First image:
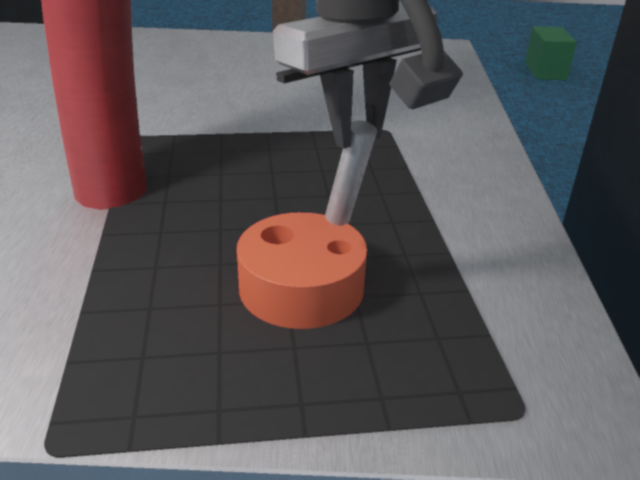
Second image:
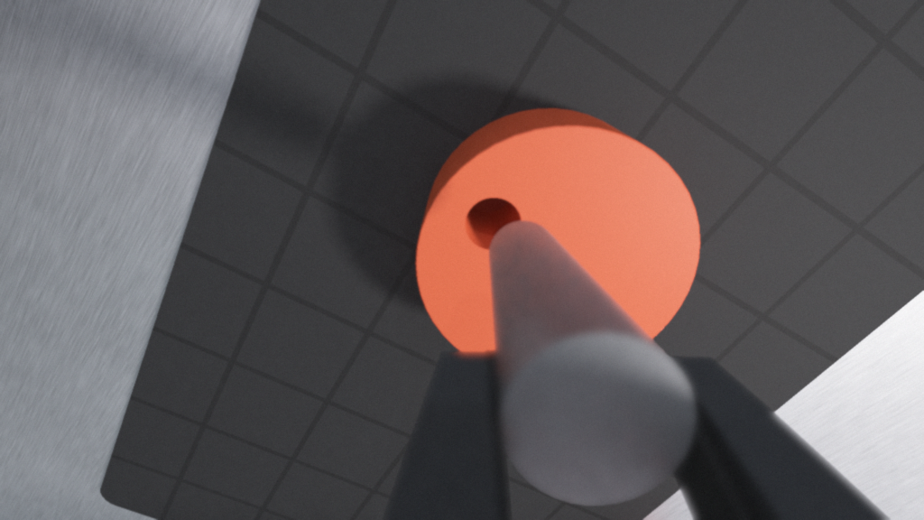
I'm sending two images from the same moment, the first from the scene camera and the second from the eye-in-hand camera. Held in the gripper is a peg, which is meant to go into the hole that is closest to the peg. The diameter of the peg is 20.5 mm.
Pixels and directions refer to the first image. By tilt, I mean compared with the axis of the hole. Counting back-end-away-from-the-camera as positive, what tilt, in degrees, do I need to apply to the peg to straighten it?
9 degrees

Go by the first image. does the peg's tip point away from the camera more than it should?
yes

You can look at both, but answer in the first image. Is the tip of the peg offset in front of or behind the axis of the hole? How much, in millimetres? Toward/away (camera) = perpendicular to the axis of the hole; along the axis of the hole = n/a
In front, 7.9 mm

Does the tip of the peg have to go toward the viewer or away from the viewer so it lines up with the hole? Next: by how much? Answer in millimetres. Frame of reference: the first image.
Away, 7.9 mm

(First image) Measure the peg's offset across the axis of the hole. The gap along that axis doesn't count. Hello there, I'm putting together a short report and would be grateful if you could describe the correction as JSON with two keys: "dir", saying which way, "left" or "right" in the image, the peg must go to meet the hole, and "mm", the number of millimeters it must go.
{"dir": "right", "mm": 2.6}

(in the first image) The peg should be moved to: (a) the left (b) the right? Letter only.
b
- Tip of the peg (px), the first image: (337, 217)
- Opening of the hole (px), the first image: (339, 247)
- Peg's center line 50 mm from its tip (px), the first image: (351, 169)
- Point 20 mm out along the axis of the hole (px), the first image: (340, 227)
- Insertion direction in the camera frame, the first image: [-0.03, 0.82, 0.57]
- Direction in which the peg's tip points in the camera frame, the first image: [-0.19, 0.70, 0.69]
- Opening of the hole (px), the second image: (493, 224)
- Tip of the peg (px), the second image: (522, 254)
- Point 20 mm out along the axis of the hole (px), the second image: (496, 246)
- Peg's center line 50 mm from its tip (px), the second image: (546, 307)
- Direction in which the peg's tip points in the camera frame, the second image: [0.05, -0.22, 0.98]
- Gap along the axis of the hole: 35.4 mm
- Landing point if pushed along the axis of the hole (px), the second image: (512, 213)
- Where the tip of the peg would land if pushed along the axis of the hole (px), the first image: (335, 252)
